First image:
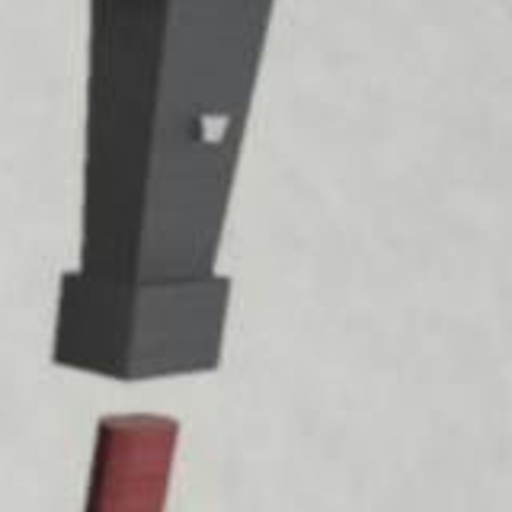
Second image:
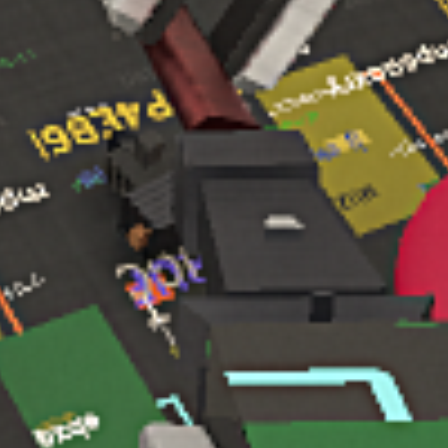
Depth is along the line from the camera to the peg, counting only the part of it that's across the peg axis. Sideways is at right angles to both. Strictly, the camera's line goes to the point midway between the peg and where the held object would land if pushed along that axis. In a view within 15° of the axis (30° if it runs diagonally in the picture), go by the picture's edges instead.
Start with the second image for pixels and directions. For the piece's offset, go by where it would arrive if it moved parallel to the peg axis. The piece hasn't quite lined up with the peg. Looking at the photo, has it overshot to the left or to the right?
It has overshot to the left.
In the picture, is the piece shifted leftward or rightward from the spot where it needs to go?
It's shifted leftward.
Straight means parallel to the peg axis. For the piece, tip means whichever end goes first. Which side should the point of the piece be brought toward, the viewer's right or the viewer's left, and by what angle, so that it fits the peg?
The viewer's left, 2°
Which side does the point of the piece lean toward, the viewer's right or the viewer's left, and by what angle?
The viewer's right, 2°
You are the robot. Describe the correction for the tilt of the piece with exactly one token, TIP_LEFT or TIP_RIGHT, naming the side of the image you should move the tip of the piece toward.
TIP_LEFT
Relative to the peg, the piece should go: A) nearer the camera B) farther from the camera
A
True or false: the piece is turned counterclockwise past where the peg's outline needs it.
True
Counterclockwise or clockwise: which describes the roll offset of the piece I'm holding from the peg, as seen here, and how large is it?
Counterclockwise, 16°.
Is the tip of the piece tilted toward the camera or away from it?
toward
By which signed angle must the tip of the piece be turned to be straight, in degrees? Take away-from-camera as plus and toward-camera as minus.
+2°
